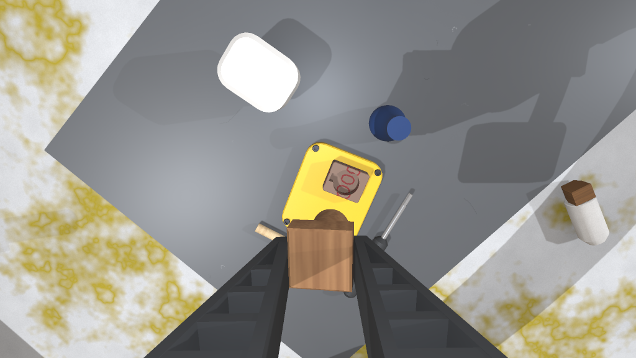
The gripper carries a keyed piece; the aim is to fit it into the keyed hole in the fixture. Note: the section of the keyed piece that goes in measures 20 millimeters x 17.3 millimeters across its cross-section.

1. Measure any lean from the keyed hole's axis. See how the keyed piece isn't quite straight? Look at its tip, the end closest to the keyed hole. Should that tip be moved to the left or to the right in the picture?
Left

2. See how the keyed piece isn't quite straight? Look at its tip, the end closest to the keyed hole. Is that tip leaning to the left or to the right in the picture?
Right

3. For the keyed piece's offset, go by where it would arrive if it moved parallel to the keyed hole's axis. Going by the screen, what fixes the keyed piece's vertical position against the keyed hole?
Bring it lower

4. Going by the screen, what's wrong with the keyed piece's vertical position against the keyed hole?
It's high

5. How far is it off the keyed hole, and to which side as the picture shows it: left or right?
14 mm to the left

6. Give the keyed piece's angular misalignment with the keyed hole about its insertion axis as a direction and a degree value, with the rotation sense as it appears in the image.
anticlockwise 22 deg

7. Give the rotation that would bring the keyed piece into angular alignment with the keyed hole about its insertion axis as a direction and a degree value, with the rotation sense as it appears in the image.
clockwise 22 deg
